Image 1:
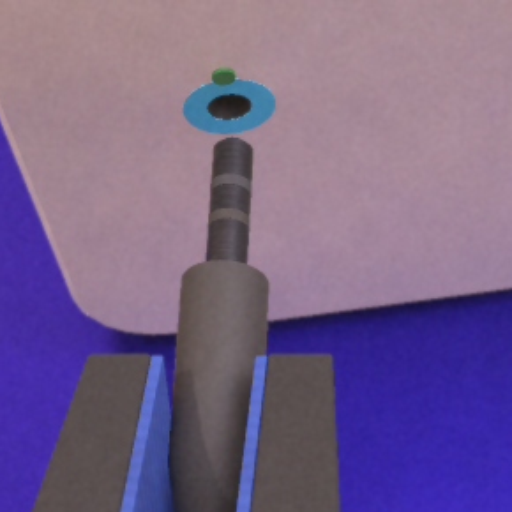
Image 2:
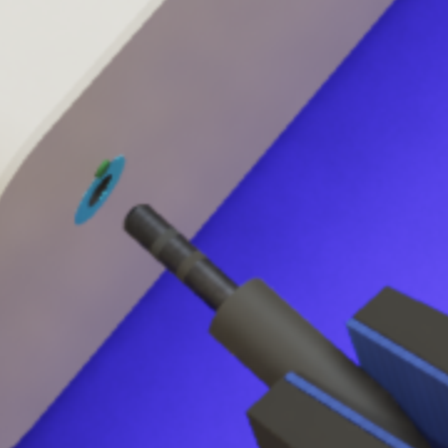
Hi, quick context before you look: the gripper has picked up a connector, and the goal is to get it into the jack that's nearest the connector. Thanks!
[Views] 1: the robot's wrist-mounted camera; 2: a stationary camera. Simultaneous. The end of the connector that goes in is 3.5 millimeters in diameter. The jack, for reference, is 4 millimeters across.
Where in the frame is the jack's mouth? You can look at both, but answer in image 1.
(229, 106)
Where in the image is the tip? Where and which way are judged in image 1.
(233, 145)
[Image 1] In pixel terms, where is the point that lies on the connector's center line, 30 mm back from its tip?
(214, 456)
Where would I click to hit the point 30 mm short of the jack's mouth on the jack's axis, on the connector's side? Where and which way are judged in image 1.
(268, 414)
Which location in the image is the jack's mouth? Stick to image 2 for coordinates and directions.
(99, 190)
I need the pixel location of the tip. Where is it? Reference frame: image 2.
(132, 214)
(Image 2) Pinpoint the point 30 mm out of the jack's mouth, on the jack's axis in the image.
(351, 366)
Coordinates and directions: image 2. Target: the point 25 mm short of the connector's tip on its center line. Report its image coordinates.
(318, 381)
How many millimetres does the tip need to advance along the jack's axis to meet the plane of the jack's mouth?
4.1 mm
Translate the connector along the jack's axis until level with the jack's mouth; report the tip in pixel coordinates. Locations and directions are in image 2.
(99, 191)
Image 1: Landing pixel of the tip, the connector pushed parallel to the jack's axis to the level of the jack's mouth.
(228, 106)
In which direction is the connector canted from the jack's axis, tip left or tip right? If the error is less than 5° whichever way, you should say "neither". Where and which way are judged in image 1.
Right
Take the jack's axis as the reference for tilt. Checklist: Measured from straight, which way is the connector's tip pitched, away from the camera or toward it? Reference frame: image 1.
The tip is pitched 2.7° away from the camera.
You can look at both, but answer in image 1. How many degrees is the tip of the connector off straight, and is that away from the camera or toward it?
2.7°, away from the camera
